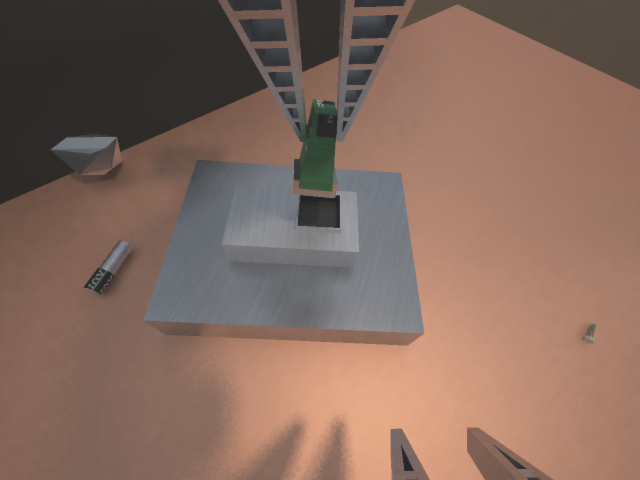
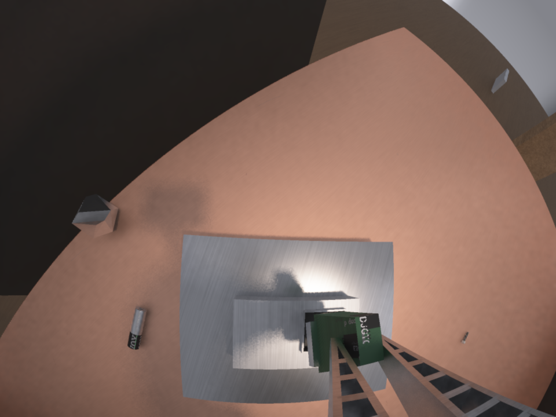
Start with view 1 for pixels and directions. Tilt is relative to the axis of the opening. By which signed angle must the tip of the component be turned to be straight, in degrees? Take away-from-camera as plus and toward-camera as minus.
+17°

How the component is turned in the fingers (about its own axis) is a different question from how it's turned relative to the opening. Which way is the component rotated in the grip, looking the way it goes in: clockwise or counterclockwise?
counterclockwise

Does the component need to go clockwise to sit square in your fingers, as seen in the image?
Yes

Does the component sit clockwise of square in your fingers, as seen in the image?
No

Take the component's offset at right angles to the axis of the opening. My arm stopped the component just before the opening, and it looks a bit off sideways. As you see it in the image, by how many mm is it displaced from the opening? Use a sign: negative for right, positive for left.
+6 mm

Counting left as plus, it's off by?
6 mm

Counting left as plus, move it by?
-6 mm

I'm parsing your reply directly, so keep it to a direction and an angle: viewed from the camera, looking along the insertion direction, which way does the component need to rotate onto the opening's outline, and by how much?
clockwise 3°

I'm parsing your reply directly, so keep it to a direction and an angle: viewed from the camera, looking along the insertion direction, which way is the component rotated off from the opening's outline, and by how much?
counterclockwise 3°

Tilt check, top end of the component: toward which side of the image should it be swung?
Left

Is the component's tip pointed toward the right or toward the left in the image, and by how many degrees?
Toward the left, 4°

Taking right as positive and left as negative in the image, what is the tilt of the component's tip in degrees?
-4°
